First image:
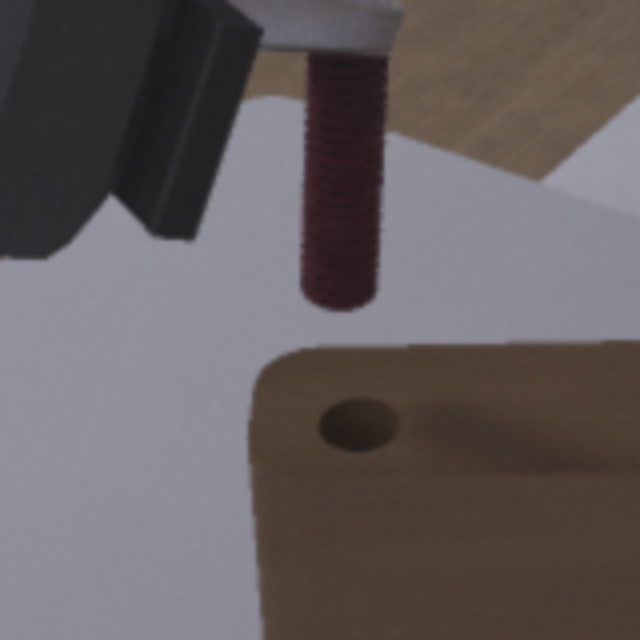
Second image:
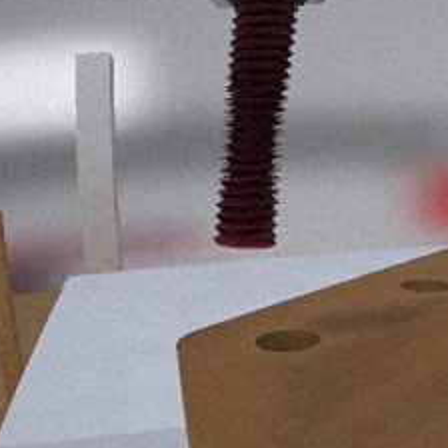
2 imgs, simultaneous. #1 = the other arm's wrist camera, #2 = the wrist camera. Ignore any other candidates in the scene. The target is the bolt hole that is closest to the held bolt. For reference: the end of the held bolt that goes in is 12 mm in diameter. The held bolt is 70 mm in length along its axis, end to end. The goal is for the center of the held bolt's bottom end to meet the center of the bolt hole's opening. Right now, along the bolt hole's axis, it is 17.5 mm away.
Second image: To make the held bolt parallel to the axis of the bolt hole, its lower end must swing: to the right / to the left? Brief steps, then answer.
Lower end at (245, 244)
30 mm back along its center line: (258, 78)
If it were straight, that would be at (241, 77)
The difference has a component of 16.4 px to the right
At about 5.63 px/mm, that's 16.4 / 5.63 = 2.9 mm
Its top leans asin(2.9 / 30) = 6° that way, so its lower end points to the left
So: Right
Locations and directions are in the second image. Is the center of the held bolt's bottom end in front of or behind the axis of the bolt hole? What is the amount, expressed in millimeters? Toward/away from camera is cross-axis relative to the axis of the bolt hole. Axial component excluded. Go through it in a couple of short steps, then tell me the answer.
The second image: lower end at (245, 244), bolt hole at (288, 340)
The first image: lower end at (338, 288), bolt hole at (359, 424)
Let g be the gap along the axis, d the offset away from the second image's camera, and s the offset to the right in the second image
s ≈ -7.1 mm
In the second image it looks 17.7 mm out along the axis: 0.94 g + 0.33 d + 0.01 s = 17.7
In the first image it looks -1.8 mm across the axis (right is positive): 0.75 d + 0.66 s = -1.8
Solving: g = 17.6 mm, d = 3.8 mm
So: 3.8 mm behind
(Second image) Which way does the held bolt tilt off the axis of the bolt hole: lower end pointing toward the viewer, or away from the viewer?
Toward
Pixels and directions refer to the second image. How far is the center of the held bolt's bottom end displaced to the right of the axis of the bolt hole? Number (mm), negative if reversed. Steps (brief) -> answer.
Lower end at (245, 244), bolt hole at (288, 340)
Gap along the axis ≈ 17.5 mm
Pushed straight in, it lands at (249, 335)
Its miss has a component of 37.8 px to the left
Scale that way ≈ 5.34 px/mm
Offset = 37.8 / 5.34 = 7.1 mm
So: -7.1
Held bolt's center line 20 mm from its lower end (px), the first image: (343, 171)
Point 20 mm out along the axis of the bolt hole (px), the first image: (352, 304)
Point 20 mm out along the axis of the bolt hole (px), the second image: (284, 232)
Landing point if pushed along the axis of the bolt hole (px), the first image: (345, 391)
